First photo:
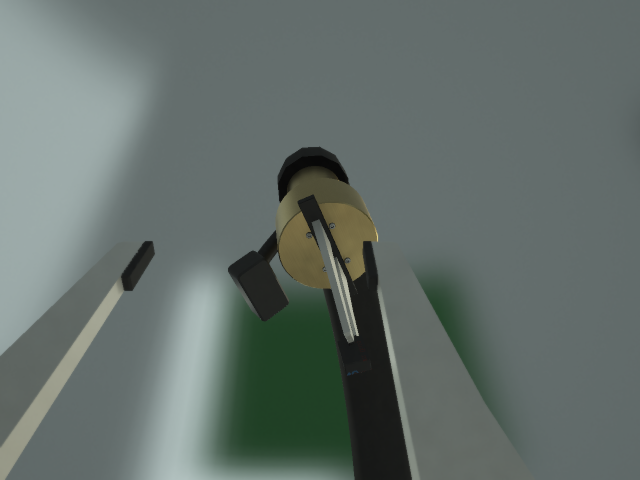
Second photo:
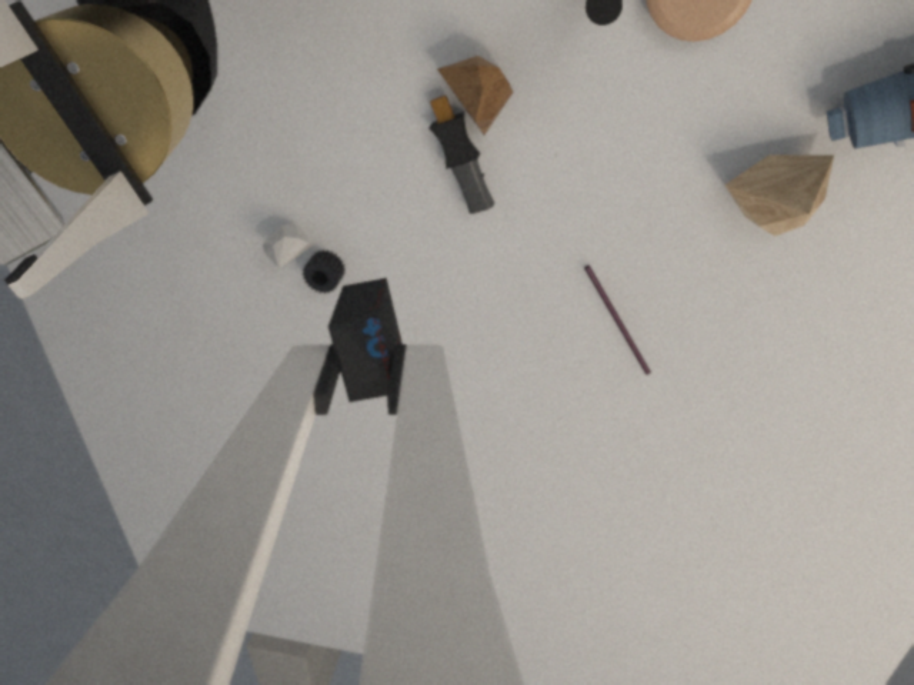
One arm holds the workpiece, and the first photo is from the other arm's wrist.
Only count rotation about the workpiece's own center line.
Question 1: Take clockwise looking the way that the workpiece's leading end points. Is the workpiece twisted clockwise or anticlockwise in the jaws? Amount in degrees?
11° anticlockwise
